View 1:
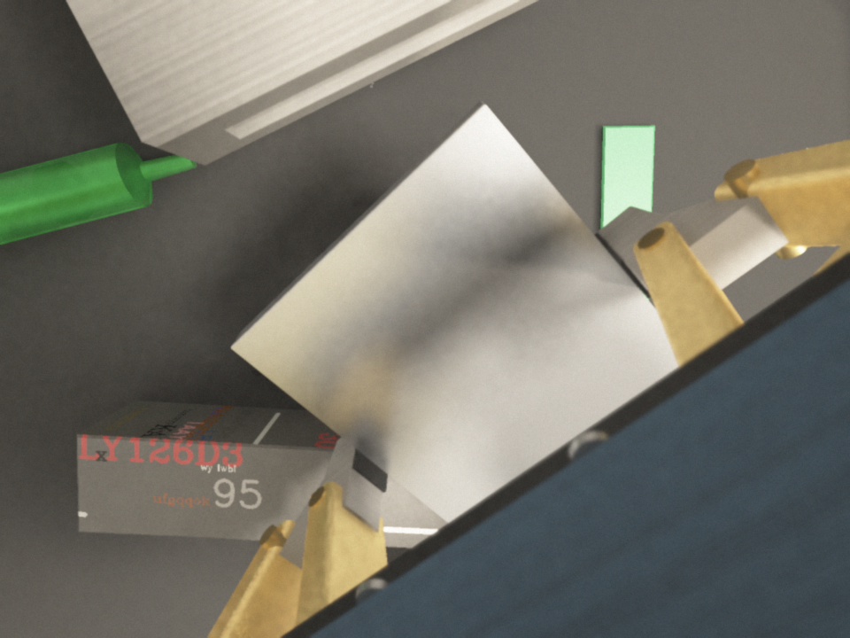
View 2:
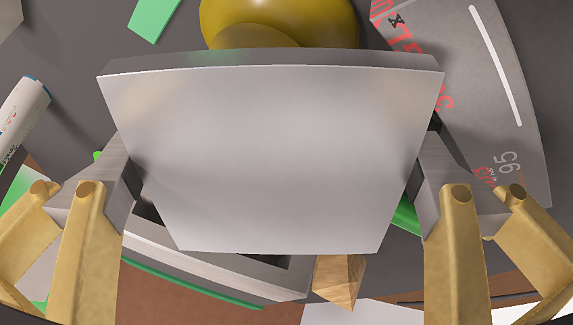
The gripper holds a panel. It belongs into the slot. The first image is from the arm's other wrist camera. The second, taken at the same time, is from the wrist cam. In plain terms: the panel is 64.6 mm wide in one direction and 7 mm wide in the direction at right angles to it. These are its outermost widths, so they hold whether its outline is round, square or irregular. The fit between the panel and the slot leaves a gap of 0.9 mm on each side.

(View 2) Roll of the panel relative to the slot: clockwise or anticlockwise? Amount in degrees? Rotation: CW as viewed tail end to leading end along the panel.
anticlockwise, 12°
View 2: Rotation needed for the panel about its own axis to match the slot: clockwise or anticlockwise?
clockwise
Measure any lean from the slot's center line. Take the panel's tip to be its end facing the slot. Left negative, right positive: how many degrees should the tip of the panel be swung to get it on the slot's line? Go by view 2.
-15°
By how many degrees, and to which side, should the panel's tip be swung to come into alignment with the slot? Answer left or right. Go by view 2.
15 degrees, left
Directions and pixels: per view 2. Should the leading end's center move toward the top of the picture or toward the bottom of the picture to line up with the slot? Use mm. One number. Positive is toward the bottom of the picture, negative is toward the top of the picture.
-8.2
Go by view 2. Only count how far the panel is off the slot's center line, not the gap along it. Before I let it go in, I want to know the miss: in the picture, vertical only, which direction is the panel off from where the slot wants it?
Down
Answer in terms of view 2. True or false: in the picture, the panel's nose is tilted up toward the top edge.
False
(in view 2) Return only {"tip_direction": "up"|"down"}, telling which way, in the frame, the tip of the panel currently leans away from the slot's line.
{"tip_direction": "down"}
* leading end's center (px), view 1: (347, 231)
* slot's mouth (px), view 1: (397, 52)
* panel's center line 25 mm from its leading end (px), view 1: (440, 321)
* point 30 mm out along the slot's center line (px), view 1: (468, 207)
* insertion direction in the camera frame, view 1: [-0.43, -0.89, -0.14]
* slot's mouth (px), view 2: (211, 233)
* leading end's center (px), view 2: (276, 245)
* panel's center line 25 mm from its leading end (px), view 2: (273, 198)
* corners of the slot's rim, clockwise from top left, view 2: (139, 194), (293, 250), (287, 270), (131, 213)
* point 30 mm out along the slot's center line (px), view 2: (215, 210)
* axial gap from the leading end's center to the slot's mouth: 24.6 mm
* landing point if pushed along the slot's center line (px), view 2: (262, 257)
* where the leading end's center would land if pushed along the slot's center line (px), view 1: (284, 103)
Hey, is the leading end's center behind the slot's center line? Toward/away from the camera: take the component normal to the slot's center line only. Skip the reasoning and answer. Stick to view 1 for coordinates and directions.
no
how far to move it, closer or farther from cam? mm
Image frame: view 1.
farther, 3.0 mm
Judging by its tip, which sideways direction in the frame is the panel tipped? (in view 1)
Left
